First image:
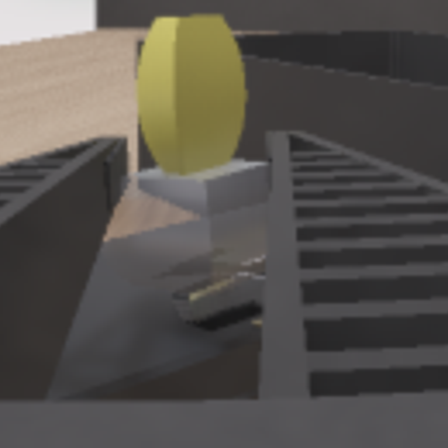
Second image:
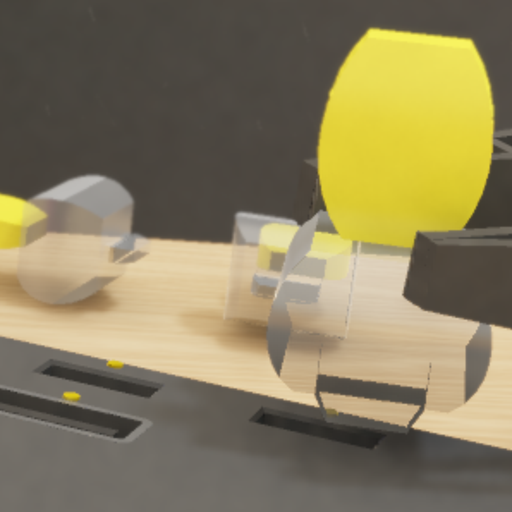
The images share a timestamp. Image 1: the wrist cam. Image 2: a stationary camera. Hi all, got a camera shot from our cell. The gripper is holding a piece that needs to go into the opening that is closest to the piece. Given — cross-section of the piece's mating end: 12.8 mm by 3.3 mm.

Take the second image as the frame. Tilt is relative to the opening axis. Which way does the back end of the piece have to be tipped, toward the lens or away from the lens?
Away from the lens
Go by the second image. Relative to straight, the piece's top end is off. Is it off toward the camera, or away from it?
toward
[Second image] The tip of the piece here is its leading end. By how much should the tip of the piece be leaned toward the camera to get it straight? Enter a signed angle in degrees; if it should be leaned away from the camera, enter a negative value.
4°
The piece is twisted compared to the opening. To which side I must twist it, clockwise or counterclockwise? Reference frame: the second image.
Clockwise
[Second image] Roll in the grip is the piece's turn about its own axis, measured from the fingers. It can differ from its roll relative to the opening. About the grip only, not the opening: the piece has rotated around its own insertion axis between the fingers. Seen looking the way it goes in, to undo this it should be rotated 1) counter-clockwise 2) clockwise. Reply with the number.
1
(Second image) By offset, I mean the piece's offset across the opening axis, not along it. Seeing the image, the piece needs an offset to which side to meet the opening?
The left
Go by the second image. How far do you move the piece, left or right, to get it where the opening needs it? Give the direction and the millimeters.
5.7 mm left
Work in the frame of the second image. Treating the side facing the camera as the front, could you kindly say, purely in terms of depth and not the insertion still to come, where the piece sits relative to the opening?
In front of it
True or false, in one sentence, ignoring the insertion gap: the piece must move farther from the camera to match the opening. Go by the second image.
True, it must move farther from the camera.
